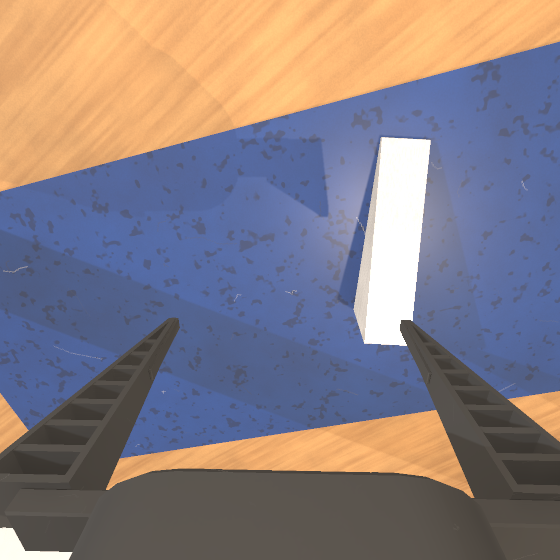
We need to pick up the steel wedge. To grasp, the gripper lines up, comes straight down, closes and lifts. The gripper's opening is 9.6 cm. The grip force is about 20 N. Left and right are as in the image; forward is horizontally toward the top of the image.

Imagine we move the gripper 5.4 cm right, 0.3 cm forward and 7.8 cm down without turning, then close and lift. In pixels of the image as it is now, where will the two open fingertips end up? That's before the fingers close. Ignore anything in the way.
[298, 252] and [452, 253]

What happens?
It's held firmly, and lifts cleanly.

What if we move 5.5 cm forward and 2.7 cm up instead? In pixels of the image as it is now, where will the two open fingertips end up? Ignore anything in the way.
[132, 215] and [452, 216]
